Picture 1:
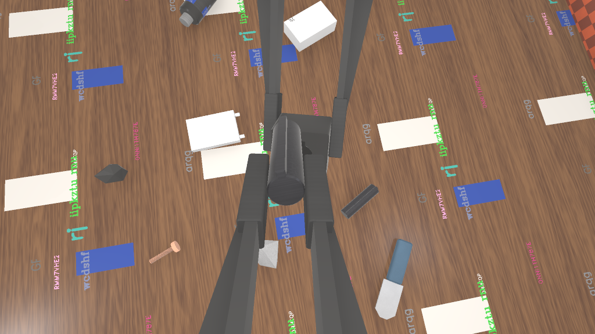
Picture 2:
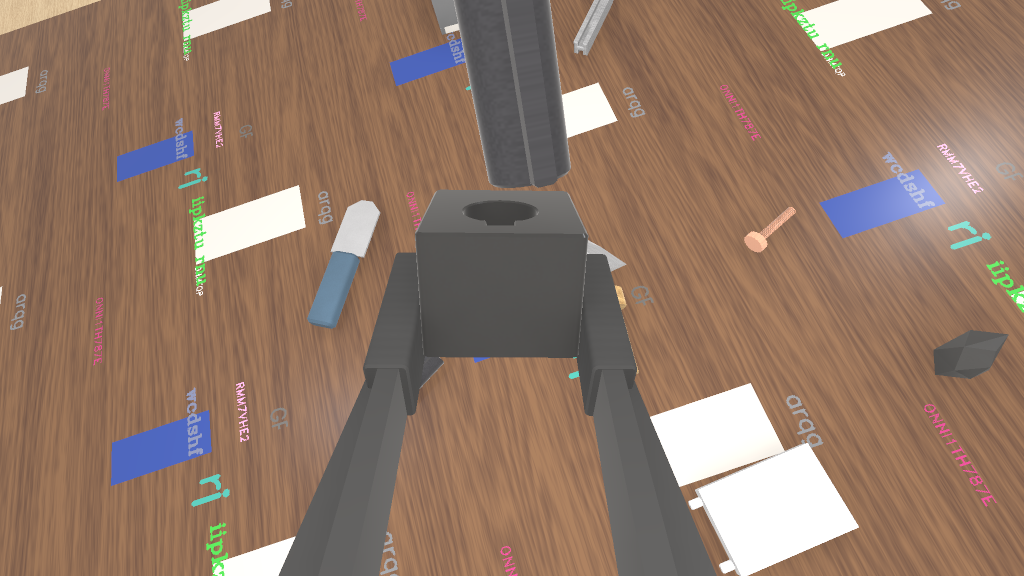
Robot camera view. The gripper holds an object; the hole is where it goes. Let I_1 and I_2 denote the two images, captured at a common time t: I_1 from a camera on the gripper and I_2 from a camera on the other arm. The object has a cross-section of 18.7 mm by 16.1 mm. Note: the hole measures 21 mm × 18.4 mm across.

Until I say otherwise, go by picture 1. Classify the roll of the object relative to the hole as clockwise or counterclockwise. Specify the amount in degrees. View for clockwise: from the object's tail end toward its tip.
counterclockwise, 13 deg
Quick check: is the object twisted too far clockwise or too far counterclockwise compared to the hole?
counterclockwise
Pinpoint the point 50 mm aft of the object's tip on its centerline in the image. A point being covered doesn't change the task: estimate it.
(286, 180)
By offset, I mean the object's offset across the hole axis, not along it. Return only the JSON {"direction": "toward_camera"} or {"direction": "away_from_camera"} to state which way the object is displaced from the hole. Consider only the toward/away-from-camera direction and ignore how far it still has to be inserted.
{"direction": "toward_camera"}
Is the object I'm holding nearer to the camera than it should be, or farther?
It's nearer than it should be.
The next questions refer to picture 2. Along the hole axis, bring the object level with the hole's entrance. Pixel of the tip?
(528, 242)
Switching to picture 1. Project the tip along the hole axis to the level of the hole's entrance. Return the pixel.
(291, 123)
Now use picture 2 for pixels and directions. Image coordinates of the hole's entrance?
(500, 210)
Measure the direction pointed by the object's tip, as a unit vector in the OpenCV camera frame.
[0.17, 0.90, 0.40]
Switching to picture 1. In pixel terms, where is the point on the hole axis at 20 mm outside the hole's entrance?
(294, 172)
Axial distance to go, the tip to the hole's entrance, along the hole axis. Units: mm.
13.5 mm
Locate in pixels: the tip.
(286, 131)
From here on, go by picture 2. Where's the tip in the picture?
(530, 177)
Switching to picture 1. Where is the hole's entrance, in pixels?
(299, 156)
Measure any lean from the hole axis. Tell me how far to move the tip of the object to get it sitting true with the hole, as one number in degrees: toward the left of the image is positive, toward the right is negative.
-11°
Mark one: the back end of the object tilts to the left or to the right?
right
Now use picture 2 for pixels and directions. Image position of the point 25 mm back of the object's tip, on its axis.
(507, 36)
